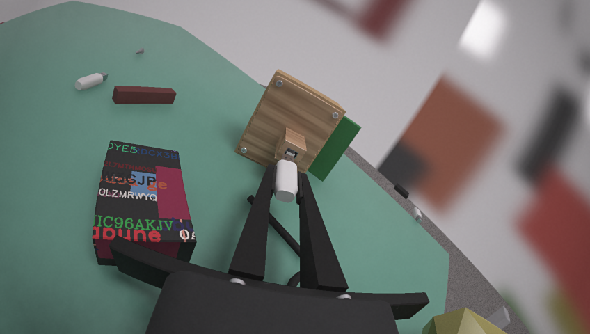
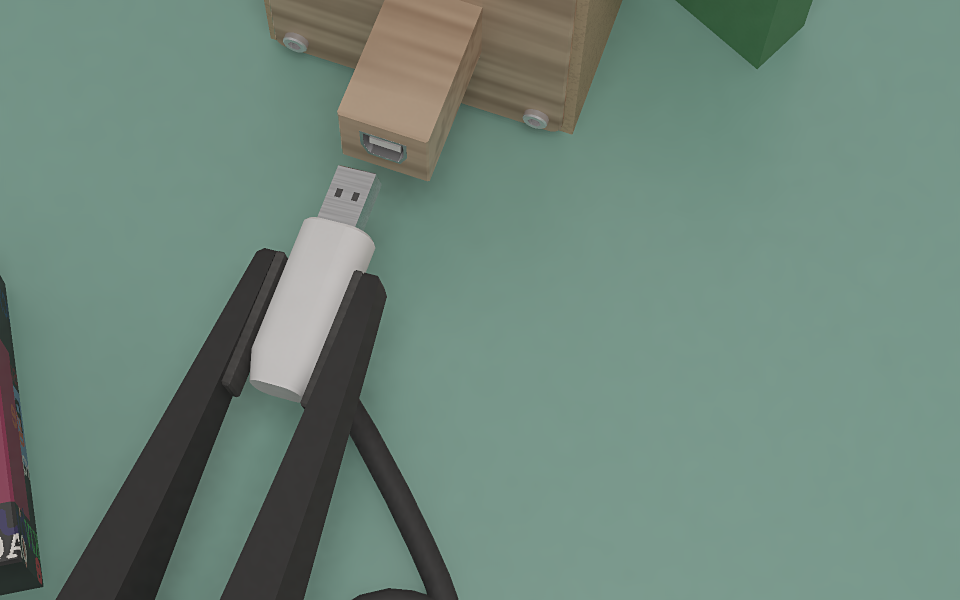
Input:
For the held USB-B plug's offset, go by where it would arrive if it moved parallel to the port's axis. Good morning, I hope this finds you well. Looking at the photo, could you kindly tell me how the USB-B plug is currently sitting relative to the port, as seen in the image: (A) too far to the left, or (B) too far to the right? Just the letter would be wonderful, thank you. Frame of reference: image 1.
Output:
A
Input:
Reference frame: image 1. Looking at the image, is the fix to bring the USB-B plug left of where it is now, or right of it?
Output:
The fix is to bring it right.
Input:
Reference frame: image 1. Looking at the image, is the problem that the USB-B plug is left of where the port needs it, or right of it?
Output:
It's left of it.
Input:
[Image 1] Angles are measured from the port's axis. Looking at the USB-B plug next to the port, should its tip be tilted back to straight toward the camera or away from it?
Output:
Its tip should be tilted back away from the camera.
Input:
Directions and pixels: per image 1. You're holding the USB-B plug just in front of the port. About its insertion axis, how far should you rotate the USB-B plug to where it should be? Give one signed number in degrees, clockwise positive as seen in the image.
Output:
+12.2°
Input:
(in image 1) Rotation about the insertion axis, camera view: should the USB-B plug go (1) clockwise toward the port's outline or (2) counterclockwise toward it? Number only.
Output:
1
